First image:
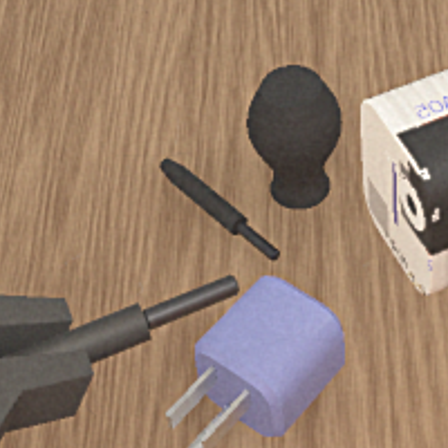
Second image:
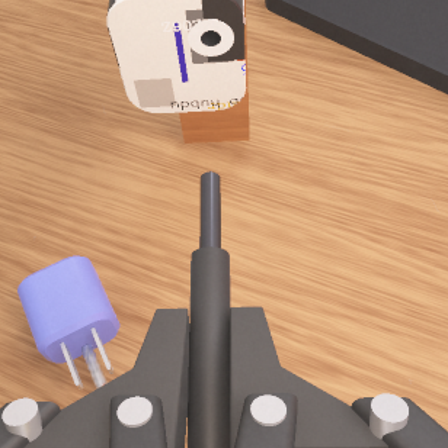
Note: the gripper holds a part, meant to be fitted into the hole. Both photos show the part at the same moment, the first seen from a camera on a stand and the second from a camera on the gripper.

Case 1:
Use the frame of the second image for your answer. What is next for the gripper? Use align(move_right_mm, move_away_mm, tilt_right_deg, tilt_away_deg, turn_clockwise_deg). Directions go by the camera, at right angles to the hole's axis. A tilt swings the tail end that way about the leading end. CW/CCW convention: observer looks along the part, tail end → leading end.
align(0.1, -2.5, 0, 0, 0)
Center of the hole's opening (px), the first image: [411, 204]
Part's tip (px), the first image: [236, 283]
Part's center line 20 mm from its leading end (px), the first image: [133, 325]
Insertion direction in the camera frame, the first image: [0.89, -0.29, 0.34]
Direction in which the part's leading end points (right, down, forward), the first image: [0.89, -0.29, 0.34]
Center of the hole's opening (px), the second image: [210, 38]
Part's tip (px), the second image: [210, 175]
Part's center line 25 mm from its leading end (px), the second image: [210, 291]
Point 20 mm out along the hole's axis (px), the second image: [210, 104]
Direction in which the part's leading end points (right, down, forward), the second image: [0.01, -0.85, 0.53]
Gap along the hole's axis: 36.6 mm
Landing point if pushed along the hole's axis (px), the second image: [210, 47]
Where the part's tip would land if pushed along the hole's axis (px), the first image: [411, 212]
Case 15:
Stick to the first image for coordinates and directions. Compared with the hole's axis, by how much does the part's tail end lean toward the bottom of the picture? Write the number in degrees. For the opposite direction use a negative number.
0
